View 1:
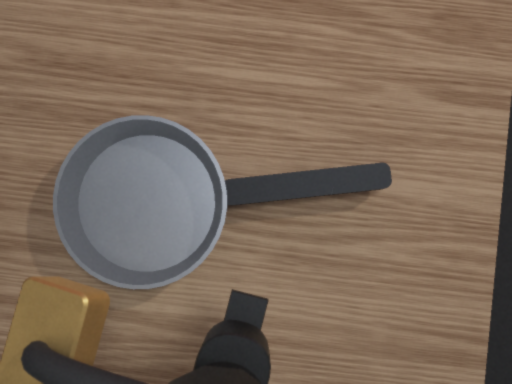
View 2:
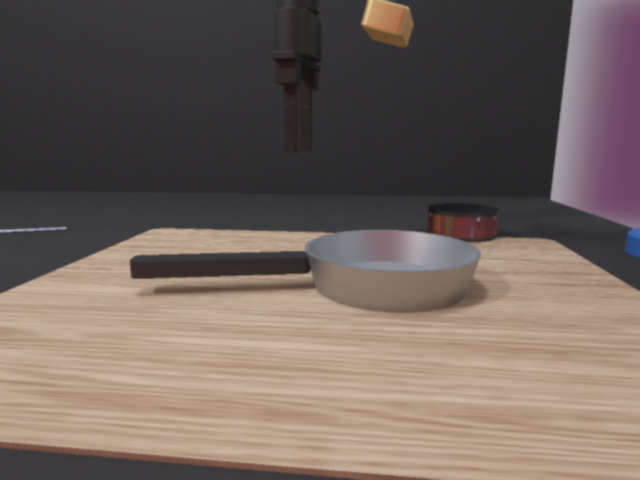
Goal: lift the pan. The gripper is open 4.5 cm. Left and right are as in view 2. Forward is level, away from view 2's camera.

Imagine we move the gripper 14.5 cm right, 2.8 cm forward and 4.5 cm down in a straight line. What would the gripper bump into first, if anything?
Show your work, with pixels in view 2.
Path of the gripper's tip: (298, 152) to (431, 192)
Height above the table: 10.8 cm to 6.2 cm
Nothing is in the way.
Answer: Nothing
